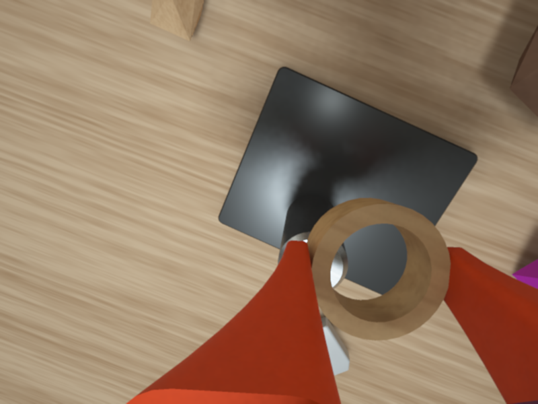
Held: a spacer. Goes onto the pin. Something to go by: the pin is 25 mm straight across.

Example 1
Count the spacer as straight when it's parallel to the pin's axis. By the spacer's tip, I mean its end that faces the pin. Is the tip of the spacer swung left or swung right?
It's swung left.

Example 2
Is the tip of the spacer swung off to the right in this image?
No.

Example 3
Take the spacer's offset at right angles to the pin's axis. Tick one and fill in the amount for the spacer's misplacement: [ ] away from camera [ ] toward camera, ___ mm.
Toward camera, 8.1 mm

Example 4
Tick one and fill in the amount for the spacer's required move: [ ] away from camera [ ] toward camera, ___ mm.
Away from camera, 8.1 mm

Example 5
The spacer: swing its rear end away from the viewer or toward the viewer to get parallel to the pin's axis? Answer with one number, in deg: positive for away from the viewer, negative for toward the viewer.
9

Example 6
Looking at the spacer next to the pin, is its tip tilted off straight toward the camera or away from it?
Its tip is tilted off away from the camera.
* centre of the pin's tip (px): [312, 267]
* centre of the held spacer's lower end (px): [364, 257]
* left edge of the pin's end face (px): [283, 270]
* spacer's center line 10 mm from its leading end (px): [375, 268]
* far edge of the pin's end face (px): [317, 292]
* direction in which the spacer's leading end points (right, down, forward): [-0.03, -0.11, 0.99]
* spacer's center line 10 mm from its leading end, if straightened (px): [370, 274]
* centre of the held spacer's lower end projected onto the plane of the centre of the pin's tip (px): [357, 238]
